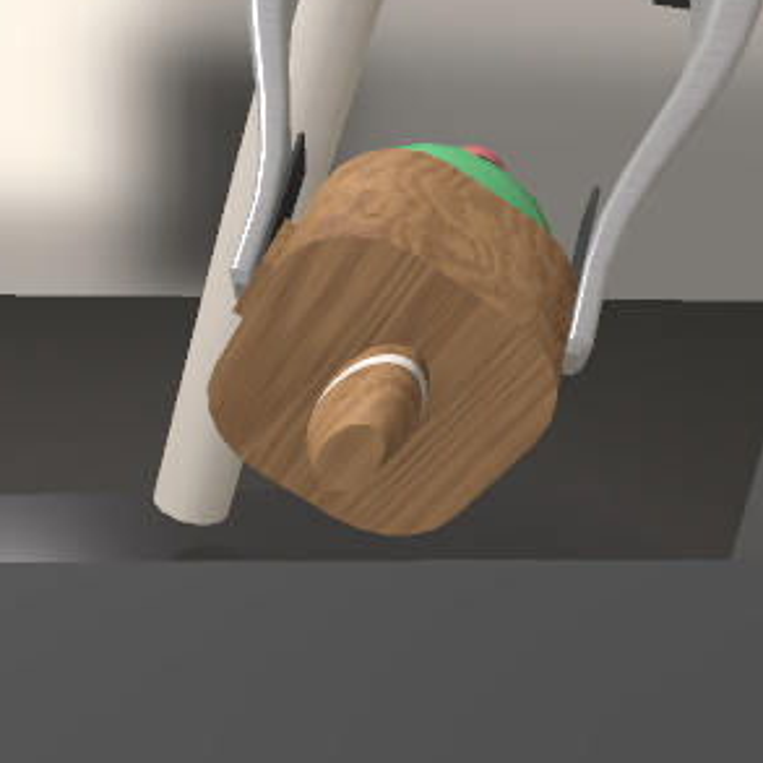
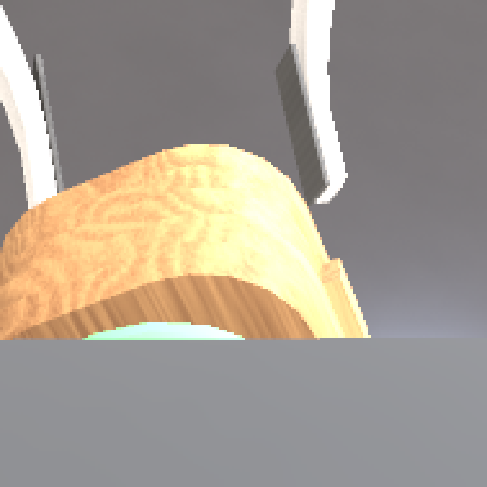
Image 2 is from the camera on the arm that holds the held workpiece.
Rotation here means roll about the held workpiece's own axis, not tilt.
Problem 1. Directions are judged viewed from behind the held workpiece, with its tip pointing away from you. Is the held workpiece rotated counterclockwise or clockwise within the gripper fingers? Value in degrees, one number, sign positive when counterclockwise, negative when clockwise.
24
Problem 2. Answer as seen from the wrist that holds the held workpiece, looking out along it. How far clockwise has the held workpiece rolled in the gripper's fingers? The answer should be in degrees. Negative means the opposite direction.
-24
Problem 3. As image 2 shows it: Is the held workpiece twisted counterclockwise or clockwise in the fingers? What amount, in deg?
24° counterclockwise
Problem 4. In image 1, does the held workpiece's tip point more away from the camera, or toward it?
Toward
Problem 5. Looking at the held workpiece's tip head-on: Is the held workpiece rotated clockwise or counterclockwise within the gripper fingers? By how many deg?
24° clockwise
